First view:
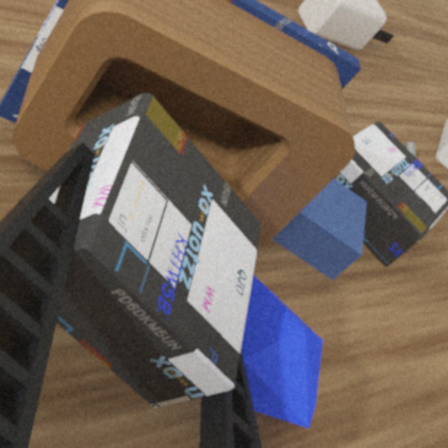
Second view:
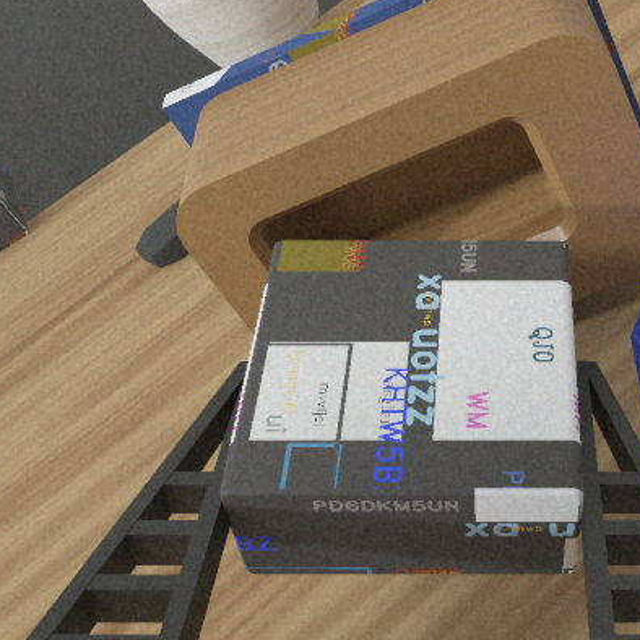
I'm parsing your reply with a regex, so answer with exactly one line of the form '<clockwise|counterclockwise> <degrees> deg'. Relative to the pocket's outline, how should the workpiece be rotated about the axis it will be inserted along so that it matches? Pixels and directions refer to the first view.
counterclockwise 22 deg

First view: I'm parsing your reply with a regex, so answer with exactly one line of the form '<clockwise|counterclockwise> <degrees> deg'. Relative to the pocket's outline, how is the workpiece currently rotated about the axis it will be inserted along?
clockwise 22 deg

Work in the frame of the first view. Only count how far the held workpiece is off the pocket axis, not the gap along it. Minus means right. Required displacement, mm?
-0.9 mm

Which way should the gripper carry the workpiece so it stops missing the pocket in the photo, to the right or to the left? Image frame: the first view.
It should carry it to the right.

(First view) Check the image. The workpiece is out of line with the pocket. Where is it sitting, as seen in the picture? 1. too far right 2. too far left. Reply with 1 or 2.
2

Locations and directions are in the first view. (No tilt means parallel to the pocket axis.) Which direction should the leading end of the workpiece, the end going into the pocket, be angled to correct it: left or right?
left

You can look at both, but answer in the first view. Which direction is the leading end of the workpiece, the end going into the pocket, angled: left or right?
right

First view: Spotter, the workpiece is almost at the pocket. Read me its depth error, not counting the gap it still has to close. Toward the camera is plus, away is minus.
-1.6 mm

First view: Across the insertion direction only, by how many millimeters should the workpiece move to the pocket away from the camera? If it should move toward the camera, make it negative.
-1.6 mm
